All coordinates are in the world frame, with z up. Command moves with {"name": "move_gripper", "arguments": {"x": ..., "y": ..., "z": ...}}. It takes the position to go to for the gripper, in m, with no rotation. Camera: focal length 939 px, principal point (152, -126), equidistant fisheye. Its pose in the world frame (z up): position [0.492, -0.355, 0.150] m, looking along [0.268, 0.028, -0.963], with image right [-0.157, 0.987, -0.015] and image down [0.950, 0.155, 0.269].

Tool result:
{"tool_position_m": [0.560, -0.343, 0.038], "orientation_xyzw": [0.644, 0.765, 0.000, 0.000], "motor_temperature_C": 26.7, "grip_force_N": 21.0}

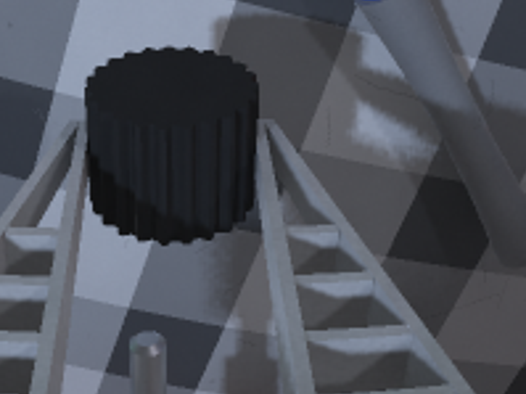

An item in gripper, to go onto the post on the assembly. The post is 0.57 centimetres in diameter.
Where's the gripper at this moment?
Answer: [0.560, -0.343, 0.038]

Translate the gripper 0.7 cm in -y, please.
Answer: {"name": "move_gripper", "arguments": {"x": 0.560, "y": -0.350, "z": 0.038}}
